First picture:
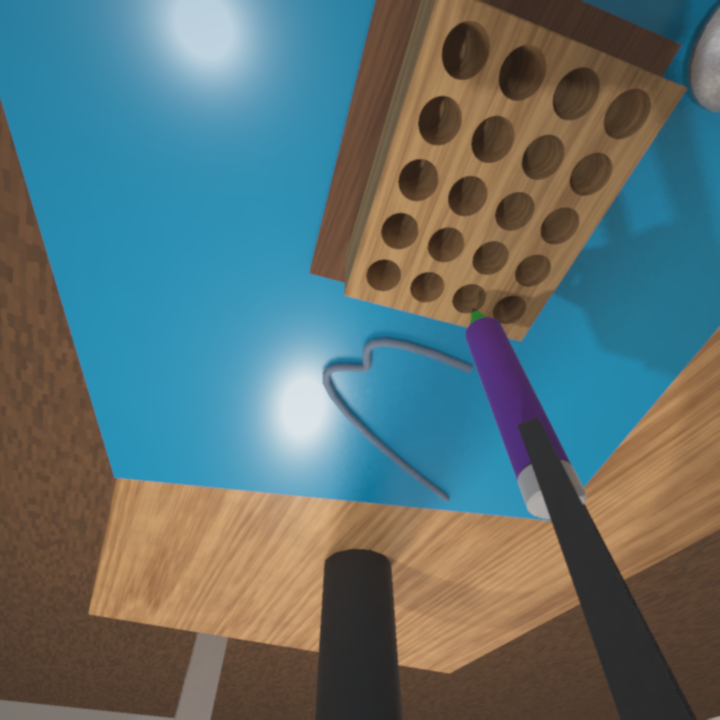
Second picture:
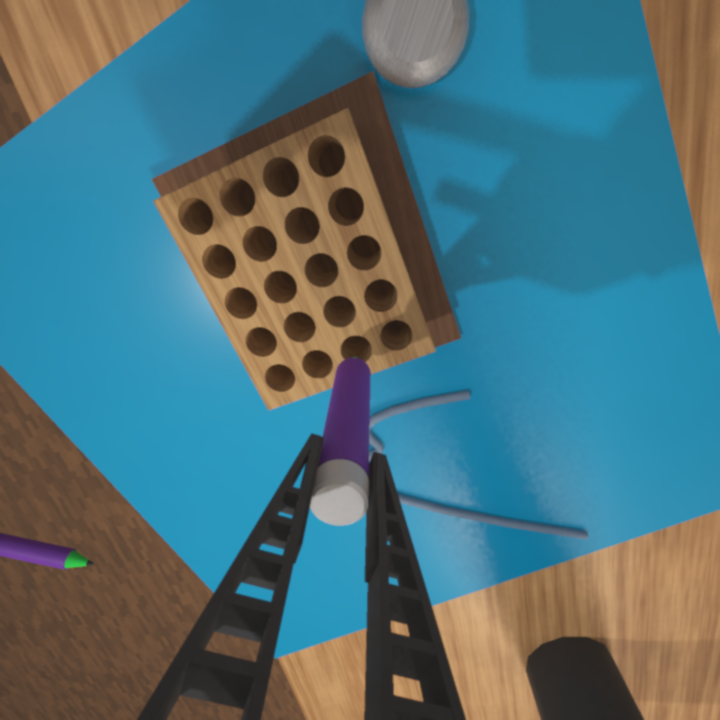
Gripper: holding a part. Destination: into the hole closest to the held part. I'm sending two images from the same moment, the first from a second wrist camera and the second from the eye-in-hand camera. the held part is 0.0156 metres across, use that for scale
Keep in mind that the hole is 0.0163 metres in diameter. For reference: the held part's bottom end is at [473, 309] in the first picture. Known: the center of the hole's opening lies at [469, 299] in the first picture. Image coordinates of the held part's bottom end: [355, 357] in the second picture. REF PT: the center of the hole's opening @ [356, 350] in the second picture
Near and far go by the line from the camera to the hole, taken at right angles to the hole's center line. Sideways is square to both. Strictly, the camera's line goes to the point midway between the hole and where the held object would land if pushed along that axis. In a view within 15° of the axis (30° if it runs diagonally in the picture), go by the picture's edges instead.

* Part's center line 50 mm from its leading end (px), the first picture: [504, 380]
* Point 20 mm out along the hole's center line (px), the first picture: [478, 321]
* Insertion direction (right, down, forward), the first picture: [-0.01, -0.61, 0.79]
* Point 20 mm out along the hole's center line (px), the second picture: [354, 365]
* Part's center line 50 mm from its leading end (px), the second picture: [349, 408]
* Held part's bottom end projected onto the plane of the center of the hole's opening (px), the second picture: [356, 350]
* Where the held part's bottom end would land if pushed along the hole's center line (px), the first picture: [469, 298]

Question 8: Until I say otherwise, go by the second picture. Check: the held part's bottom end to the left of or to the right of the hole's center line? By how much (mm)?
Left, 0.1 mm
